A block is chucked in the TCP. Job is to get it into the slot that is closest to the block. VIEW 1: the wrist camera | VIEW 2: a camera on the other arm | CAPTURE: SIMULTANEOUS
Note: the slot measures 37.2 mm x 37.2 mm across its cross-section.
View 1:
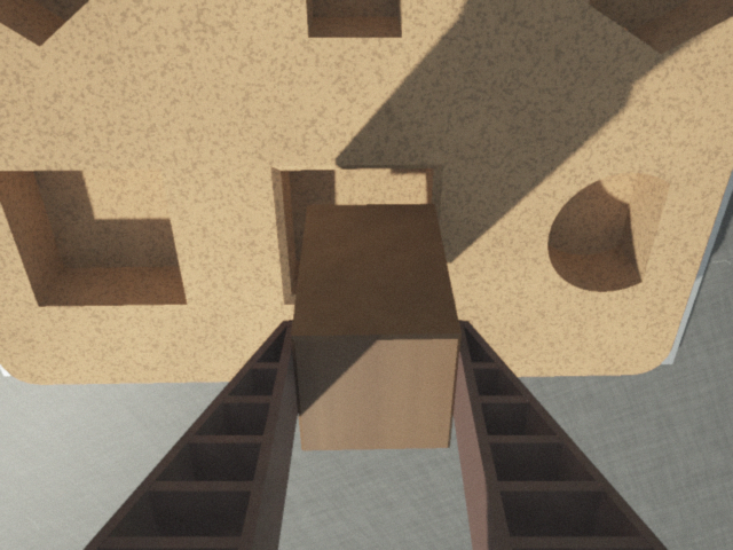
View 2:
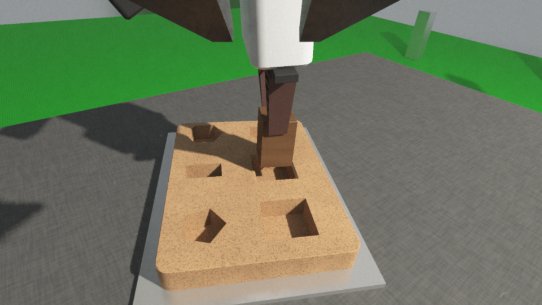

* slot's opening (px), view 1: (358, 239)
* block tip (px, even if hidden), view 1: (371, 255)
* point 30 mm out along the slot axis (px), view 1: (358, 310)
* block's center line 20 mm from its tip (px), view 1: (373, 305)
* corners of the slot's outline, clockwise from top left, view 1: (279, 173), (434, 172), (427, 296), (290, 298)
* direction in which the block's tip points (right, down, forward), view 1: [-0.02, -0.57, 0.82]
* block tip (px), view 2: (273, 158)
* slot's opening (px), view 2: (273, 166)
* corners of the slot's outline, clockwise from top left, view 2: (252, 156), (287, 154), (296, 177), (257, 179)
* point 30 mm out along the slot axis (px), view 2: (275, 140)
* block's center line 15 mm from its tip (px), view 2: (274, 145)
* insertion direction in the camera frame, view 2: [-0.05, 0.82, 0.58]
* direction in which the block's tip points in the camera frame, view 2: [-0.06, 0.82, 0.57]
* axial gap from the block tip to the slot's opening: 7.8 mm
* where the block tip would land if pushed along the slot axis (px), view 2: (273, 164)
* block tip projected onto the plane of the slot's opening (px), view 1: (370, 239)
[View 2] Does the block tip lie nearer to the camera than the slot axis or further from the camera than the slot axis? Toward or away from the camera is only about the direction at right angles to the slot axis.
further
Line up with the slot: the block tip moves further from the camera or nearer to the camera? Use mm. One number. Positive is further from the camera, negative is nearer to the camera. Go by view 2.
-3.1
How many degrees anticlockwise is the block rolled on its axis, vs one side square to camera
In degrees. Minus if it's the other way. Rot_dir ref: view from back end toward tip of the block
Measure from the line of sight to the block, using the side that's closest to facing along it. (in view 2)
13
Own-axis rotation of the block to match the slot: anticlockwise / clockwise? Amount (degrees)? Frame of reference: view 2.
0 deg
